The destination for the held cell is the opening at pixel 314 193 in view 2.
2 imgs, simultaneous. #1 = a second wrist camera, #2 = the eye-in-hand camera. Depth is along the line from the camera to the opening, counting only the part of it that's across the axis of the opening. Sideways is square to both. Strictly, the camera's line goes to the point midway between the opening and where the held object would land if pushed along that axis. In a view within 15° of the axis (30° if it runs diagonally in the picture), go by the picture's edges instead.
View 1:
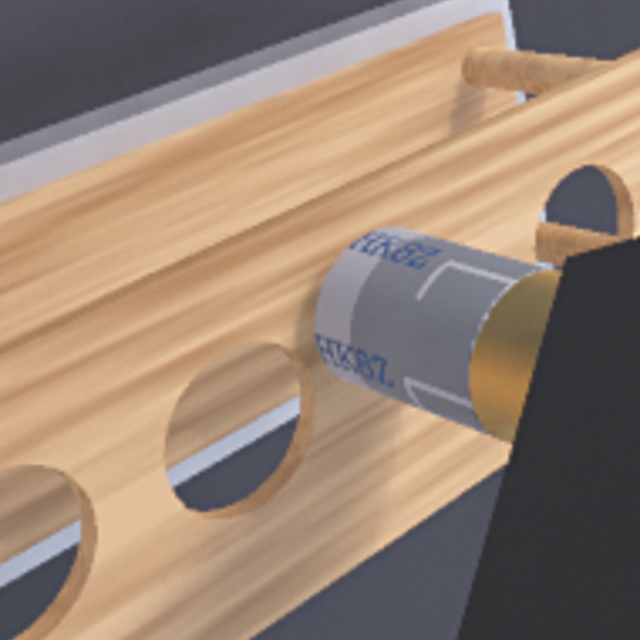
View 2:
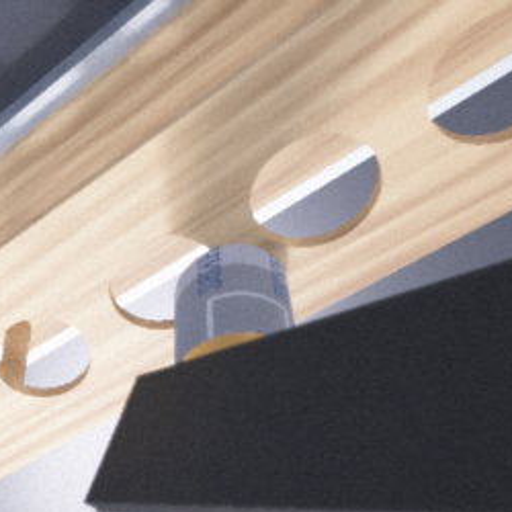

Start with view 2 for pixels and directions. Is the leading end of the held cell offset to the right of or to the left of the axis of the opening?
Left

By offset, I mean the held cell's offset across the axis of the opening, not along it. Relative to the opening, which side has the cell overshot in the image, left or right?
Left
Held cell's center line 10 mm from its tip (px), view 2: (233, 332)

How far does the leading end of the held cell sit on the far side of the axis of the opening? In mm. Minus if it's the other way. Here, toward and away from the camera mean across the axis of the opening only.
9.7
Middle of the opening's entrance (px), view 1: (243, 429)
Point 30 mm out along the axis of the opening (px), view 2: (355, 334)
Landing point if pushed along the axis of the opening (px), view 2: (229, 285)
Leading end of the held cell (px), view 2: (229, 291)
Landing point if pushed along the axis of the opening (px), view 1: (367, 300)
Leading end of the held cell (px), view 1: (377, 303)
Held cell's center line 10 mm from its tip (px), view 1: (448, 327)
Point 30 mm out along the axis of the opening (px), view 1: (471, 519)
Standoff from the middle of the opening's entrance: 1.5 mm

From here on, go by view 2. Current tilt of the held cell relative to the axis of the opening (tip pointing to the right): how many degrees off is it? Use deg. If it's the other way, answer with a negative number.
1.3
